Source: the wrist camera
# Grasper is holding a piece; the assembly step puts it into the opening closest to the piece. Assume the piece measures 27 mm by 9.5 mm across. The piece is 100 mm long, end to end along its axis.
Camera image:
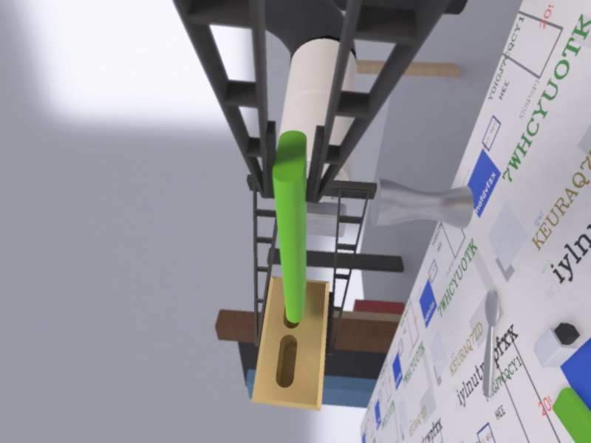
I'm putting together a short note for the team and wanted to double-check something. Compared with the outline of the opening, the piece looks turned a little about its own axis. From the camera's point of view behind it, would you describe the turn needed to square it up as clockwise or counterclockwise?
Clockwise
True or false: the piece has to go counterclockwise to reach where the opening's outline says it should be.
False.
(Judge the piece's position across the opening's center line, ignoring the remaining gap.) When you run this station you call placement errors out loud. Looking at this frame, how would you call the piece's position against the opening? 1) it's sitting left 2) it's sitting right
2
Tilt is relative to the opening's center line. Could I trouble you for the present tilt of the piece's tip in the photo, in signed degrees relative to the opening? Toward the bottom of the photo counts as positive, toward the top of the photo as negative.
+13°
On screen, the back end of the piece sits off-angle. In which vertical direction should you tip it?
Down
